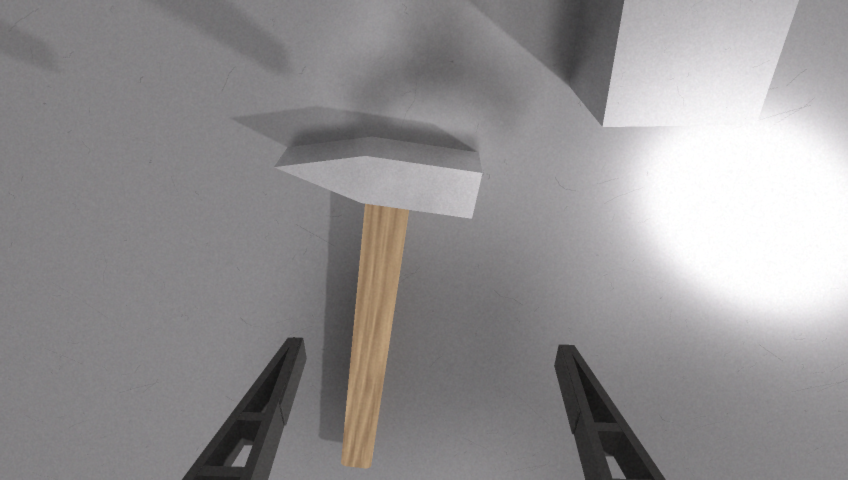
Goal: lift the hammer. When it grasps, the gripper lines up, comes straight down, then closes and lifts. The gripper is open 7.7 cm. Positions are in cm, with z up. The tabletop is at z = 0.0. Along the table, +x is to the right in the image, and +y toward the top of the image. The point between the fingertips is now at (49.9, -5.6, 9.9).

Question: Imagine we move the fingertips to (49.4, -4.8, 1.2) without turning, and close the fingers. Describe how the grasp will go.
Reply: It's held firmly, and lifts cleanly.

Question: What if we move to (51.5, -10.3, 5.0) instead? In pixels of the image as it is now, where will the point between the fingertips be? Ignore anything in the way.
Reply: (466, 347)

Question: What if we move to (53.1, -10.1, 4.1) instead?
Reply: (502, 331)

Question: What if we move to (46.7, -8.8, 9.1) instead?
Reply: (340, 397)

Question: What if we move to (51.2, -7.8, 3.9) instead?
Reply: (462, 288)

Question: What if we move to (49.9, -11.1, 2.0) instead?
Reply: (432, 316)

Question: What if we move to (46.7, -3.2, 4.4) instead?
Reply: (346, 198)

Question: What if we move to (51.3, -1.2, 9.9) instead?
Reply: (483, 229)
